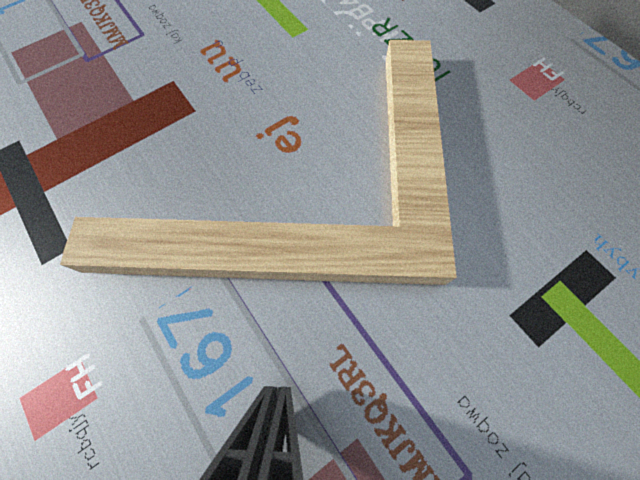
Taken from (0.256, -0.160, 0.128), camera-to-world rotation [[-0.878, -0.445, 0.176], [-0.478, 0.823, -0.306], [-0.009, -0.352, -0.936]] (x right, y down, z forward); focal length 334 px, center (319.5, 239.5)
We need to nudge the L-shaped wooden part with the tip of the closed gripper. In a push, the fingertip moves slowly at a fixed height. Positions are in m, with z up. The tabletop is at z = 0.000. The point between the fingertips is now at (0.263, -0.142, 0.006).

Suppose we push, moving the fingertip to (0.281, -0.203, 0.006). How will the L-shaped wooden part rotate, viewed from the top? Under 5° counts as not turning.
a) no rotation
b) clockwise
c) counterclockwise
a

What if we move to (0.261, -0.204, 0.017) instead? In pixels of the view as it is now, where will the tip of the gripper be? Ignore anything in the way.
(369, 242)
